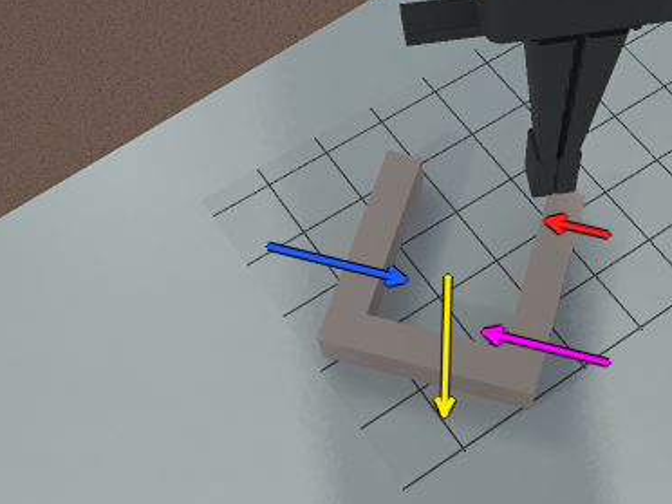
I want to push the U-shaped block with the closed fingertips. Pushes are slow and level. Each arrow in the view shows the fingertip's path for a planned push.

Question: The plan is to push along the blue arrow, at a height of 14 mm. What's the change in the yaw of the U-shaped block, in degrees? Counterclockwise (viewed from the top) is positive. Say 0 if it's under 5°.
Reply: 0
